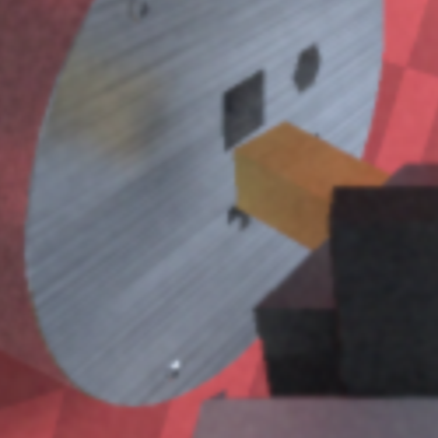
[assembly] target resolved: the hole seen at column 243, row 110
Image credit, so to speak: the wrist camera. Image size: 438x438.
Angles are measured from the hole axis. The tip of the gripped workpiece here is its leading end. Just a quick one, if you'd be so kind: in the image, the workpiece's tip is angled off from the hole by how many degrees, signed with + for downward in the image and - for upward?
-6°
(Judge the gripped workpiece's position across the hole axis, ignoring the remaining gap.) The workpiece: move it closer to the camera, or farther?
Farther
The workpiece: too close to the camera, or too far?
Too close
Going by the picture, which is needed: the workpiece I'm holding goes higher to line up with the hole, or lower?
higher
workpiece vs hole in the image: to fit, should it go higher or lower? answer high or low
high
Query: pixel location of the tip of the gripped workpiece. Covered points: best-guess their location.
[261, 164]
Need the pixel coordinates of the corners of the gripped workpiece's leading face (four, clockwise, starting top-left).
[233, 149], [284, 120], [286, 177], [237, 207]
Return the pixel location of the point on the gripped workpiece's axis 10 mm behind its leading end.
[302, 186]
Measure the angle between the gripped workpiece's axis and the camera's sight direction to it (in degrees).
54
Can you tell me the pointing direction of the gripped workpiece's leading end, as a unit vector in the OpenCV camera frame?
[-0.80, -0.42, 0.42]
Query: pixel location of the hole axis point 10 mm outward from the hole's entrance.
[287, 126]
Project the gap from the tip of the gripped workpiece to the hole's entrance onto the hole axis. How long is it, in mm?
11.8 mm
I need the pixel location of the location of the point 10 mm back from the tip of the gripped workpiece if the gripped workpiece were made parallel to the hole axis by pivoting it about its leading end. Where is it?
[308, 182]
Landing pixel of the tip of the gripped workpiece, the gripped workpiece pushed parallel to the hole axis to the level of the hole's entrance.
[207, 143]
